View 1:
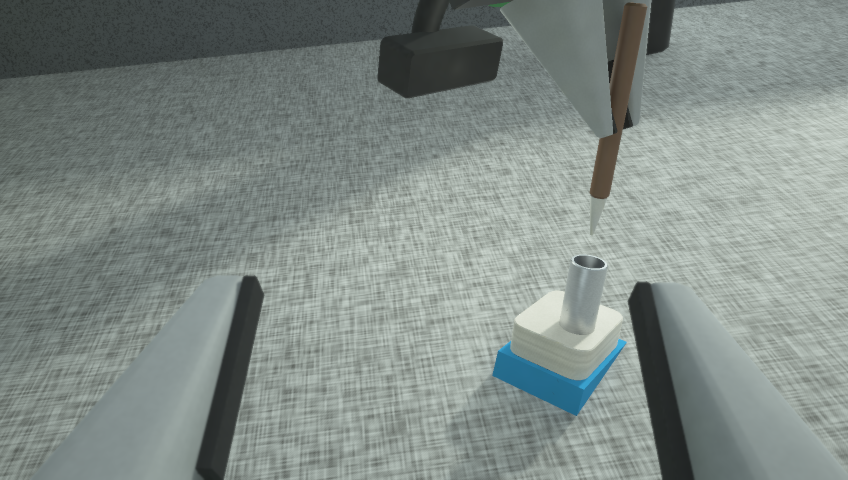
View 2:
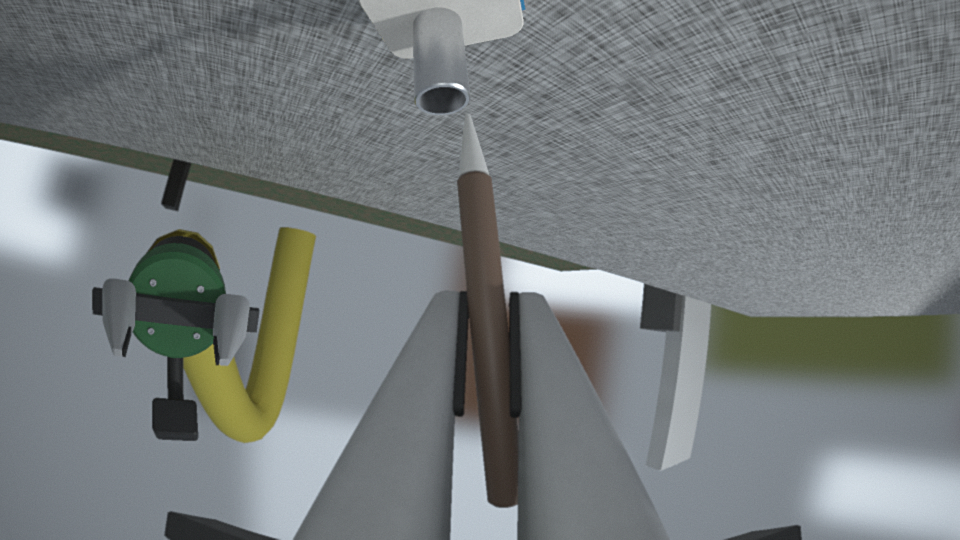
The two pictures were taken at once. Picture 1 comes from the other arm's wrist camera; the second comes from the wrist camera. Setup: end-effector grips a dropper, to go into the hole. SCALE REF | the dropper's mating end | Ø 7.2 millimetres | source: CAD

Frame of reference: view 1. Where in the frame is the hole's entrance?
(589, 261)
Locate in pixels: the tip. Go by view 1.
(591, 234)
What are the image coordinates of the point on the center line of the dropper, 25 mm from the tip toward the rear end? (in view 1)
(602, 178)
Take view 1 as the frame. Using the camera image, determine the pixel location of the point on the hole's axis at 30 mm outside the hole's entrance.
(602, 194)
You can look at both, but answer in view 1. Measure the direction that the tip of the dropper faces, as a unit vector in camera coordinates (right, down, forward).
[-0.07, 0.92, 0.39]
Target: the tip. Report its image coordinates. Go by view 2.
(467, 115)
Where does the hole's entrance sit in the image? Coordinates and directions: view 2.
(442, 100)
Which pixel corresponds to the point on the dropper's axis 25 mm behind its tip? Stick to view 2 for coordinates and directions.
(477, 206)
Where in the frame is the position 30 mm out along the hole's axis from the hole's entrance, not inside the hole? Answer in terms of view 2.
(450, 200)
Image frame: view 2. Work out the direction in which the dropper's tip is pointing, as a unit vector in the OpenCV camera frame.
[-0.09, -0.98, 0.19]
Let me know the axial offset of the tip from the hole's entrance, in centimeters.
0.91 cm
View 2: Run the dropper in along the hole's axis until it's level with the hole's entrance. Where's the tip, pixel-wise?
(464, 87)
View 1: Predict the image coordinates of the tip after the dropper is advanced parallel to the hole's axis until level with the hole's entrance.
(587, 254)
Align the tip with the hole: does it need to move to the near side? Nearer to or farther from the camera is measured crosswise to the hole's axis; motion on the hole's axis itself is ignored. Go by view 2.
no
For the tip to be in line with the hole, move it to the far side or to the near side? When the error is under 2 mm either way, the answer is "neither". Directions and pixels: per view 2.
far side
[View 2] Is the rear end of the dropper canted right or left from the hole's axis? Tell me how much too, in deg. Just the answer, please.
0.0°
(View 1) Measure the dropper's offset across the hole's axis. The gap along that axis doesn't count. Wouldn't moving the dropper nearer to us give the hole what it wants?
Yes
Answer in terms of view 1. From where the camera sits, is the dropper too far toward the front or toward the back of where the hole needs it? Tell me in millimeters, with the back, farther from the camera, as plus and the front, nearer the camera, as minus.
+8.1 mm
